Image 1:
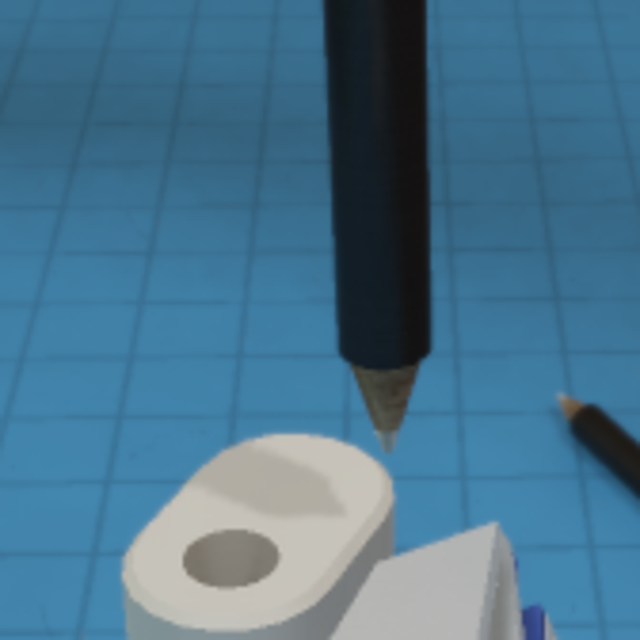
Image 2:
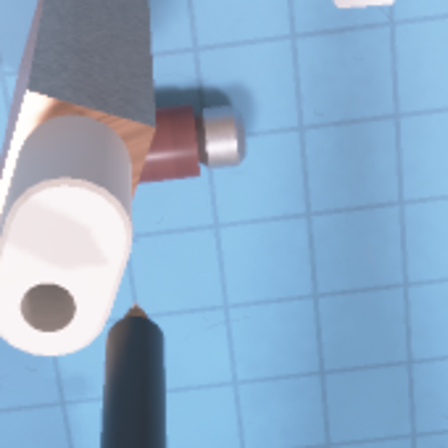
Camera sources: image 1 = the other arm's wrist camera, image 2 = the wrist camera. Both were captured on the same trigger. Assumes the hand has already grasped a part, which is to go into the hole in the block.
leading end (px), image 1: (388,450)
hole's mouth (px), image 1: (231,558)
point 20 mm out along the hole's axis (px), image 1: (223,402)
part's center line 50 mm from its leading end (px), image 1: (375,24)
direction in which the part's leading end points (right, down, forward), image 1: [0.01, 0.88, 0.47]
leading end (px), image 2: (135,304)
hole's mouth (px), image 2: (48,307)
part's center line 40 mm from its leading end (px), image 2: (133,427)
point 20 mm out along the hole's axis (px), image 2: (42,361)
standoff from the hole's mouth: 10.9 mm
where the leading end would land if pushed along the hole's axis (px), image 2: (135,277)
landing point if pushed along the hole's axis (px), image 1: (389,533)
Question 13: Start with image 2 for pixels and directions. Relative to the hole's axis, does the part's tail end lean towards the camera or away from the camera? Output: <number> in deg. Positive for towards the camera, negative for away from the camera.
0
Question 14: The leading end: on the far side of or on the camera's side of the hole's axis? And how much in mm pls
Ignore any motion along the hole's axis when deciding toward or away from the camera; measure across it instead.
camera's side, 7.2 mm
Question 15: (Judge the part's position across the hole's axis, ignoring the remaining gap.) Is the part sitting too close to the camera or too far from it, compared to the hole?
Too close
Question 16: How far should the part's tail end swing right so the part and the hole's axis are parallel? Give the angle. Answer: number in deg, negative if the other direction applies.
1
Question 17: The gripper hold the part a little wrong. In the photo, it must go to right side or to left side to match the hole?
Left side
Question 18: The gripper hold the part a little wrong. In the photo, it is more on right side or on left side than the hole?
Right side
